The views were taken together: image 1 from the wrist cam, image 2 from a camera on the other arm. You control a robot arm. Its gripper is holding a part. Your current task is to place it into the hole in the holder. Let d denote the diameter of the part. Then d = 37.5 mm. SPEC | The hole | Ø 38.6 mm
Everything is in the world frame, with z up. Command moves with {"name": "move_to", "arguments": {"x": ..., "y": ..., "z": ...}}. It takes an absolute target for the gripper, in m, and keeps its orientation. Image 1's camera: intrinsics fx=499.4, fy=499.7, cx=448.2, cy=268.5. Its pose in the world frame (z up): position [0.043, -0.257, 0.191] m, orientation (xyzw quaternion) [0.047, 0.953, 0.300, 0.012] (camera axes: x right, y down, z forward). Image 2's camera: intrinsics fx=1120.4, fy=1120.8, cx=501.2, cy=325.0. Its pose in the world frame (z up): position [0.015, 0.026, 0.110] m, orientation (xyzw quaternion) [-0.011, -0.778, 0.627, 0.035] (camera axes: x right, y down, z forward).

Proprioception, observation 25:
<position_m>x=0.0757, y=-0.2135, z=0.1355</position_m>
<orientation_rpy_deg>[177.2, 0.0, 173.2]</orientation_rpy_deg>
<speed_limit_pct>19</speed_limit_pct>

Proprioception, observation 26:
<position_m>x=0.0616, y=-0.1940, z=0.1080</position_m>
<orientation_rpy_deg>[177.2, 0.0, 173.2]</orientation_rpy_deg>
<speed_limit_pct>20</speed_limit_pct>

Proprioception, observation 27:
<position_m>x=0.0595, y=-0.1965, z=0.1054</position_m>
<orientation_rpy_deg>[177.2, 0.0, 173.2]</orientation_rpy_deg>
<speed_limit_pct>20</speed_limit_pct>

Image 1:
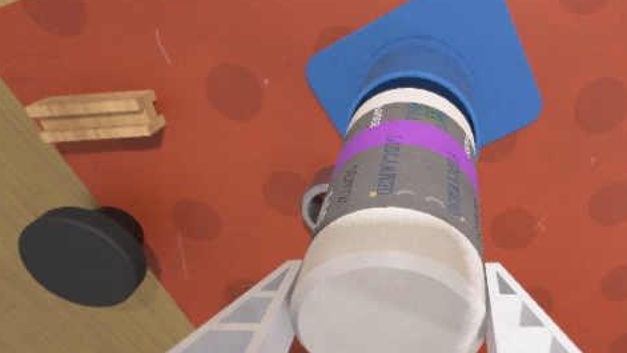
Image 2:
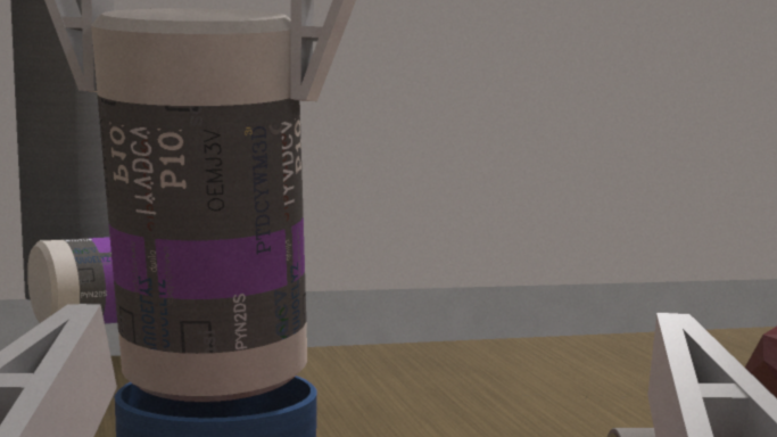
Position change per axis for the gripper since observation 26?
x=-0.0021, y=-0.0025, z=-0.0026
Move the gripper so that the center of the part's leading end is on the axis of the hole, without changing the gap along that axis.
{"name": "move_to", "arguments": {"x": 0.0594, "y": -0.1964, "z": 0.1054}}
